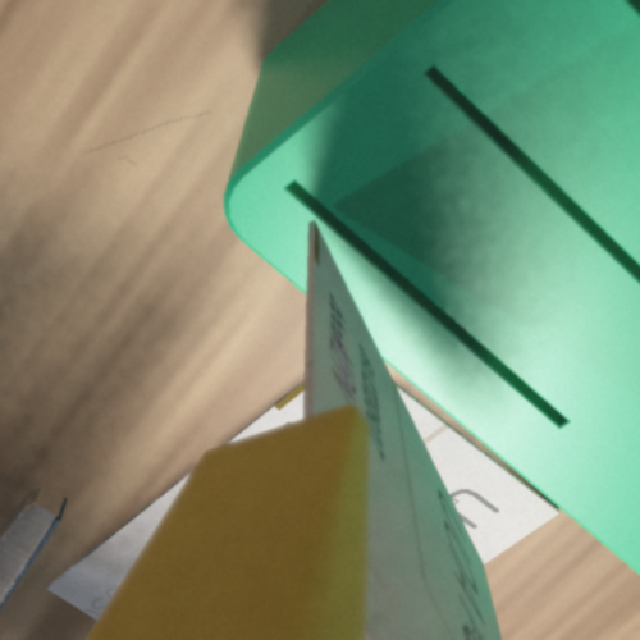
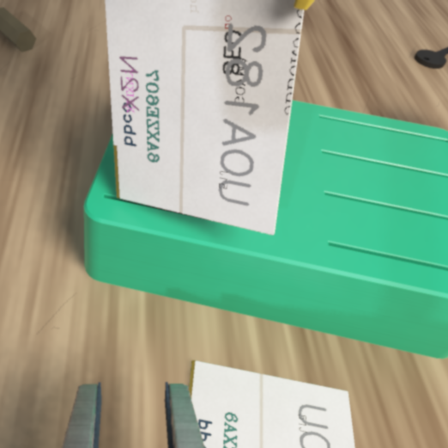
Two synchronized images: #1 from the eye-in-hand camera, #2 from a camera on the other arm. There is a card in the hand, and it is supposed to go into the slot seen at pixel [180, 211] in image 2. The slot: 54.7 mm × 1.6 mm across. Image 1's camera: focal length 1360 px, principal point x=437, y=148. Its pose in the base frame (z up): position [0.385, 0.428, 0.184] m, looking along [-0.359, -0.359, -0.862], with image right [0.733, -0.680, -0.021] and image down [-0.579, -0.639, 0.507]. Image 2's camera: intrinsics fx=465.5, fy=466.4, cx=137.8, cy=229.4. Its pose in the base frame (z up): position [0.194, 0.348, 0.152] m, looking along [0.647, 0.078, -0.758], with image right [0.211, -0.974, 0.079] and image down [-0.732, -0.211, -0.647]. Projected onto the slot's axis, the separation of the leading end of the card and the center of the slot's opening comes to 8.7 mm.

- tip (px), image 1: x=398, y=397
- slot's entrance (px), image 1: x=434, y=310
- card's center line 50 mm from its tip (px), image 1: x=428, y=584
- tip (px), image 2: x=189, y=214
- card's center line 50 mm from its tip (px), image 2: x=193, y=46
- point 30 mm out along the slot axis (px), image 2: x=196, y=142
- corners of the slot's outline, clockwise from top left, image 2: x=106, y=194, x=258, y=226, x=258, y=229, x=105, y=197
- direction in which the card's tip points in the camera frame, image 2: [0.03, 0.87, 0.50]
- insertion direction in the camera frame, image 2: [-0.08, 0.65, 0.76]
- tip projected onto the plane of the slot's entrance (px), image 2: x=184, y=232
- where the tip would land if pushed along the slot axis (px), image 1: x=401, y=356
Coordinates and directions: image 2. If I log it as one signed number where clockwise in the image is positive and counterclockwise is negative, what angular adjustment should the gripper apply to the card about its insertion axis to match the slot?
-19°
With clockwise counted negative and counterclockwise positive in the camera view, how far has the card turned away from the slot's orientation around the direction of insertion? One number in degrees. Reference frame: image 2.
-19°
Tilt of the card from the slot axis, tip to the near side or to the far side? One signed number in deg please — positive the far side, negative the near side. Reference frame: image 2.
-18
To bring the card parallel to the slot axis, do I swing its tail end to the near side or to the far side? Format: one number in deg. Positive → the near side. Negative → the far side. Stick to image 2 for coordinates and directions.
18
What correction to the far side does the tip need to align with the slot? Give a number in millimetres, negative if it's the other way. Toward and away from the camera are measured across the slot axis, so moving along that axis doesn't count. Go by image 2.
8.7
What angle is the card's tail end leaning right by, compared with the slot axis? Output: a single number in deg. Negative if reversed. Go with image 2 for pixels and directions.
-10
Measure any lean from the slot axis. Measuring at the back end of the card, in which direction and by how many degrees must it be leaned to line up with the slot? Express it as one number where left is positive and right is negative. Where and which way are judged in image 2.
-10°
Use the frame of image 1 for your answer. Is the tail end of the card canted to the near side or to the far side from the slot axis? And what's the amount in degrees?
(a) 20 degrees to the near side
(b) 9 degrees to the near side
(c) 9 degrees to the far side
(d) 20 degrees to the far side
a
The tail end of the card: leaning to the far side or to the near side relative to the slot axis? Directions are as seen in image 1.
near side
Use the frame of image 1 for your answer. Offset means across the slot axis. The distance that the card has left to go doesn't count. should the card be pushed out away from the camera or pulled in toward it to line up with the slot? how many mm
pulled in toward the camera, 8.2 mm
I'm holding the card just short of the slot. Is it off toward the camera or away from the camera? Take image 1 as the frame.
It's off away from the camera.
